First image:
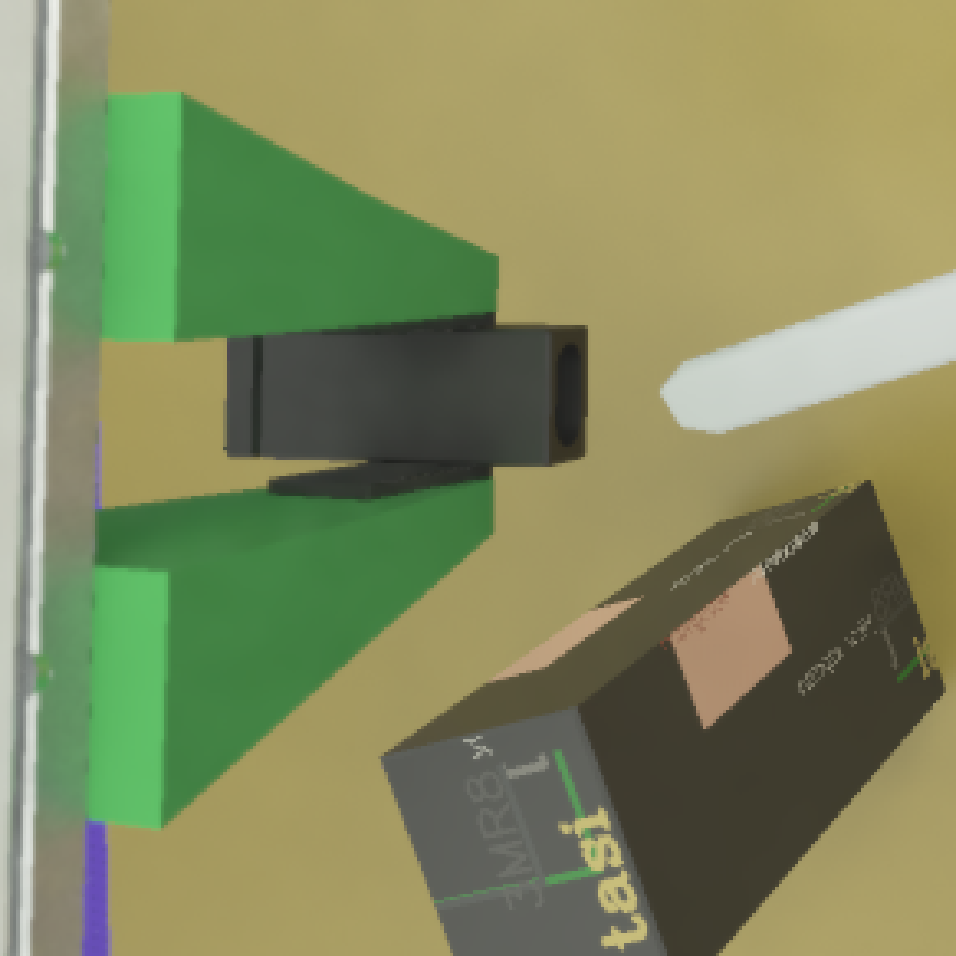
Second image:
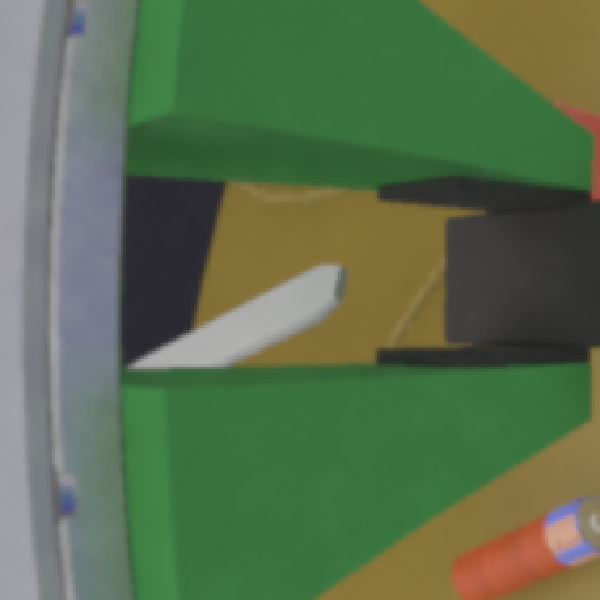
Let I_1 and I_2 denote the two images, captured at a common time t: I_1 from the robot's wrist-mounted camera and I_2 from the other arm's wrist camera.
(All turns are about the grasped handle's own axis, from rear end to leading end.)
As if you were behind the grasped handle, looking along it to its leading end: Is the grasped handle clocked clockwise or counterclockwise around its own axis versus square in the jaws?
Counterclockwise

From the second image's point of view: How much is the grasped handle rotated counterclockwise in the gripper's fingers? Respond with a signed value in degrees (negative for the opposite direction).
-29

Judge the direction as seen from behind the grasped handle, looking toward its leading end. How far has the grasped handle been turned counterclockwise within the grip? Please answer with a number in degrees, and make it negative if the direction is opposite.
+29

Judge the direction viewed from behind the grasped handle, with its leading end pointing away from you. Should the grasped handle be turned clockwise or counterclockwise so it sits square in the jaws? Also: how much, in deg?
Clockwise, 29 deg
